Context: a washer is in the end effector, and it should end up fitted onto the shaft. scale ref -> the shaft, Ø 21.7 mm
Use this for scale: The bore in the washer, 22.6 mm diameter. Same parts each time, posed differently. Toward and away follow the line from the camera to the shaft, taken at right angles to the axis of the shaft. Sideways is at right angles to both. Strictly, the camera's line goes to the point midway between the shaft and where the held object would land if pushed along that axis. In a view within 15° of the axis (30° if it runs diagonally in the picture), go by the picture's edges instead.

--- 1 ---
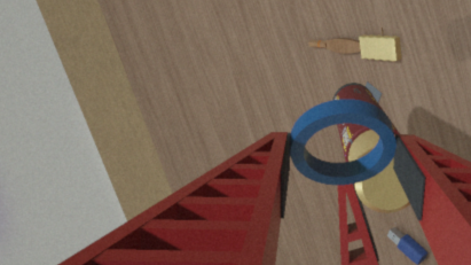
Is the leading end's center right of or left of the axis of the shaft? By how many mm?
8.7 mm left
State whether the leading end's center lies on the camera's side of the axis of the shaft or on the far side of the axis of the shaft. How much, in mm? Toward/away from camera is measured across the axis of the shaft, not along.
22.7 mm to the camera's side
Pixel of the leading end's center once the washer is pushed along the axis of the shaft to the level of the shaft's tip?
(339, 129)
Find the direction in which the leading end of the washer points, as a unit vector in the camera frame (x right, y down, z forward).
[-0.05, -0.73, 0.68]
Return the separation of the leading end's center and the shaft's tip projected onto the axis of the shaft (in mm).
9.6

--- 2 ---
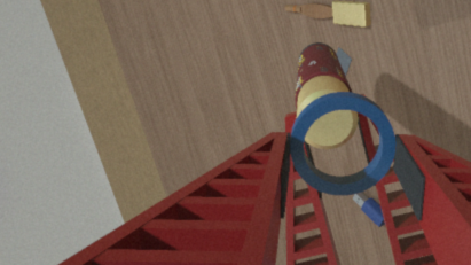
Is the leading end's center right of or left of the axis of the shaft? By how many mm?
3.1 mm right
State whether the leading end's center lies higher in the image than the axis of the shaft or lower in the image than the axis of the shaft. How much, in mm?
1.2 mm higher
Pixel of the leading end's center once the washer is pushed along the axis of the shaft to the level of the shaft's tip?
(336, 118)
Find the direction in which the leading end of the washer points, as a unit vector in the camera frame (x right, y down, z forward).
[-0.02, -0.35, 0.94]
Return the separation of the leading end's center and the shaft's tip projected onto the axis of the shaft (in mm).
27.1

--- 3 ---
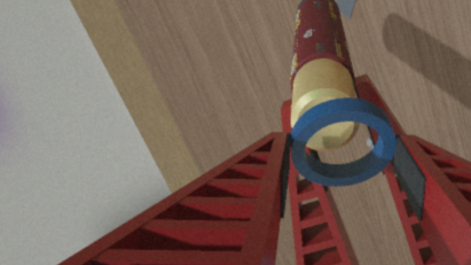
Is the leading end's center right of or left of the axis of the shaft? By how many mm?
4.2 mm right
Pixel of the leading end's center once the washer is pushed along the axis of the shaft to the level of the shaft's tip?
(339, 123)
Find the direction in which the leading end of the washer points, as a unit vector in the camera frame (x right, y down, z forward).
[-0.09, -0.70, 0.71]
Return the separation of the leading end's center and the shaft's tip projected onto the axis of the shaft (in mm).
9.7

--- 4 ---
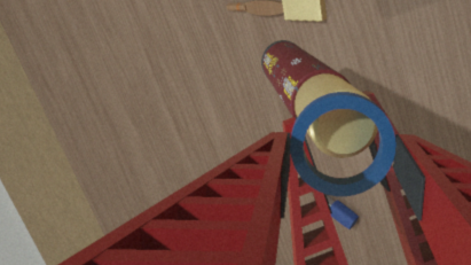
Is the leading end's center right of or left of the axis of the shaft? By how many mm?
2.2 mm left
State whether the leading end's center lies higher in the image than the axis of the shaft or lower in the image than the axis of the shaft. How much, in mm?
3.8 mm lower
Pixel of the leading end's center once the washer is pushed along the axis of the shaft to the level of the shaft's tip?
(338, 138)
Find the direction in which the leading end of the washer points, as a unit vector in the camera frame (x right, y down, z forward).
[0.00, -0.29, 0.96]
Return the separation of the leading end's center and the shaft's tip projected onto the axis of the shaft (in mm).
3.4

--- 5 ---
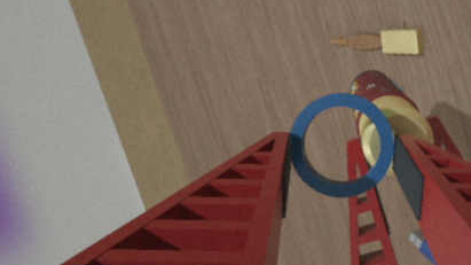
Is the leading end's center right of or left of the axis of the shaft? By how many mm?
17.2 mm left
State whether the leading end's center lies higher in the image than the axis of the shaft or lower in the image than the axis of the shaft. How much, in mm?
0.8 mm higher
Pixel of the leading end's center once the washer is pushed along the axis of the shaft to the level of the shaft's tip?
(342, 140)
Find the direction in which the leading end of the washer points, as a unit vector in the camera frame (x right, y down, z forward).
[0.14, -0.13, 0.98]
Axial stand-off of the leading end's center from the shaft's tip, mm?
Hard to tell from nearly end-on: roughly 0 to 14 mm. A look from the side would help.

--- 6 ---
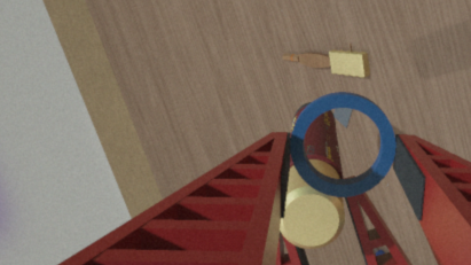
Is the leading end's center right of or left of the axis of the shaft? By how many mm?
10.6 mm right
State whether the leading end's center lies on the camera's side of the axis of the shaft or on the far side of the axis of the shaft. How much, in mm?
25.5 mm to the camera's side
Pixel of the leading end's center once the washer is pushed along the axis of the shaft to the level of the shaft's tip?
(341, 140)
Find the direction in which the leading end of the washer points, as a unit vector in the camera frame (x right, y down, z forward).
[0.05, -0.23, 0.97]
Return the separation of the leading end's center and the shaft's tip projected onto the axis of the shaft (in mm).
2.1

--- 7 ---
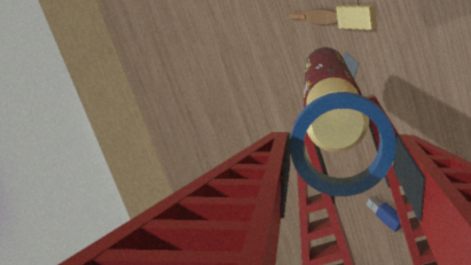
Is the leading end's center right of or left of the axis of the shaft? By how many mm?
0.0 mm
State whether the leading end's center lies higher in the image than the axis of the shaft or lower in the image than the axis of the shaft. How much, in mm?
0.0 mm
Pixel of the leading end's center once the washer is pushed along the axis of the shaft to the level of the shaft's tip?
(337, 123)
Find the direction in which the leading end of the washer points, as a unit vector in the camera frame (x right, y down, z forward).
[0.00, -0.29, 0.96]
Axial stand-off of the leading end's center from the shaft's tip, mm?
Hard to tell from nearly end-on: roughly 15 to 33 mm. A look from the side would help.

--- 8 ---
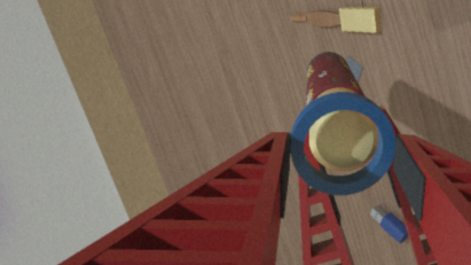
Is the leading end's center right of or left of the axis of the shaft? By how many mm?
1.1 mm left
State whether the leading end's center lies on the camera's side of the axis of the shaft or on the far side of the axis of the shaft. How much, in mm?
1.5 mm to the camera's side
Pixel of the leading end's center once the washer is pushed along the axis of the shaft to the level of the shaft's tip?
(339, 136)
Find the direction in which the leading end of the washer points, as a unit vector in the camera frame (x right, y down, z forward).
[-0.07, -0.37, 0.93]
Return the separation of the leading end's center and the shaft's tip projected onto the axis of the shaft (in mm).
4.9
